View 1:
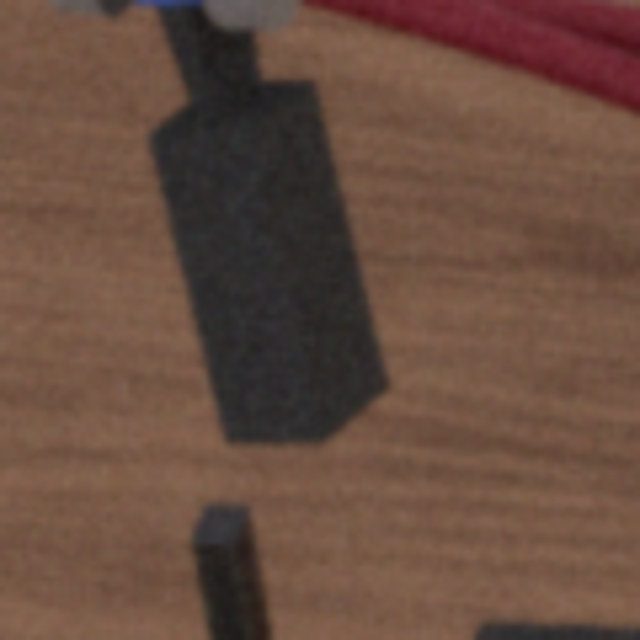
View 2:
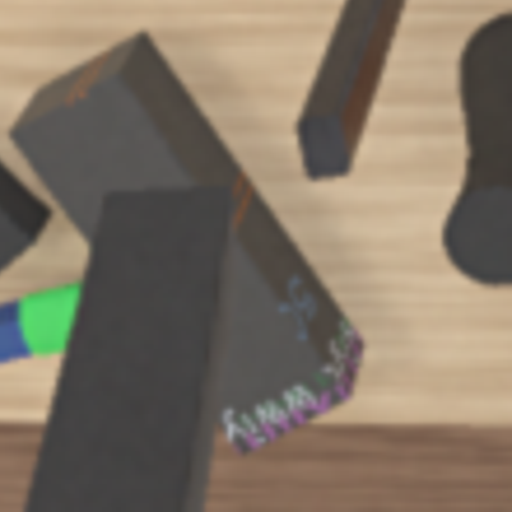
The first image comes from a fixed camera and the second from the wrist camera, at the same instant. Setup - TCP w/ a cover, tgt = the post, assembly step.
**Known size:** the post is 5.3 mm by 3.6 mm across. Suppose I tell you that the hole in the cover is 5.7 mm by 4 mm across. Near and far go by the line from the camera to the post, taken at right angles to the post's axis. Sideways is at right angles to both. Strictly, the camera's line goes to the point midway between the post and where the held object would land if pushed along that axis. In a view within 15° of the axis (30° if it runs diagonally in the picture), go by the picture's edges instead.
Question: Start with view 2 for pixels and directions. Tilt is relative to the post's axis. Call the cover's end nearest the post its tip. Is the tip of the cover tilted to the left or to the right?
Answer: The tip is tilted to the left.
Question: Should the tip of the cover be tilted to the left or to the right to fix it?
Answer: The tip should be tilted to the right.
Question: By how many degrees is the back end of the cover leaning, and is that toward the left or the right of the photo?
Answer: 11°, toward the right.
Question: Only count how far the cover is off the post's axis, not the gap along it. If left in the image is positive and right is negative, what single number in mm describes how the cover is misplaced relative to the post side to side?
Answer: +8 mm
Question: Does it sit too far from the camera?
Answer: Yes.
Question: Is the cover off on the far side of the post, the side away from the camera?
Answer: Yes
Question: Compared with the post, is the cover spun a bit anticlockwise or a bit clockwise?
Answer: clockwise
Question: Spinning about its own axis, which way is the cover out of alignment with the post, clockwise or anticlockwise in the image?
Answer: It's out clockwise.
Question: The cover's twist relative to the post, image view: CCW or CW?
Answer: CW
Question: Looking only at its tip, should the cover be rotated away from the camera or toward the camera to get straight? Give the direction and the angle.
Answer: Away from the camera, 4°
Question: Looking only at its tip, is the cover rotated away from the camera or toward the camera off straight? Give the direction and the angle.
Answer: Toward the camera, 4°
